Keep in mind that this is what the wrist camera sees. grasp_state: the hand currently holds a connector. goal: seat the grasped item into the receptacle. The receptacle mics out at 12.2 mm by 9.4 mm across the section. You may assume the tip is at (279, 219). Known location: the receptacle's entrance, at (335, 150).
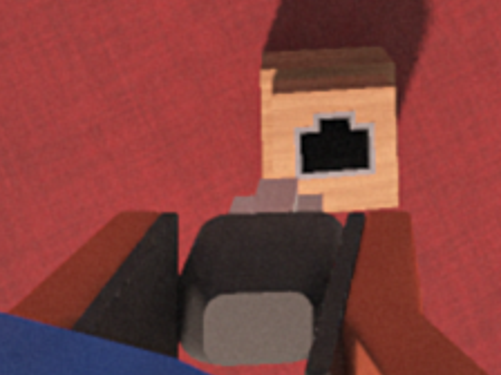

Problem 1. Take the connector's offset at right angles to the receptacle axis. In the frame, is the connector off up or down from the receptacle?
up
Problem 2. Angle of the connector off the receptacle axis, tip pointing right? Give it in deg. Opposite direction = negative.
+4
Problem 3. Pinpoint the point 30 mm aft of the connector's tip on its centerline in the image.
(261, 312)
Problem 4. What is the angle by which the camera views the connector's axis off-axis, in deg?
18°
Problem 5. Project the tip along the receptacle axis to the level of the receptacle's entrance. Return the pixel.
(277, 145)
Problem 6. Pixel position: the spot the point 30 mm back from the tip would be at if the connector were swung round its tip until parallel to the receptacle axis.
(281, 303)
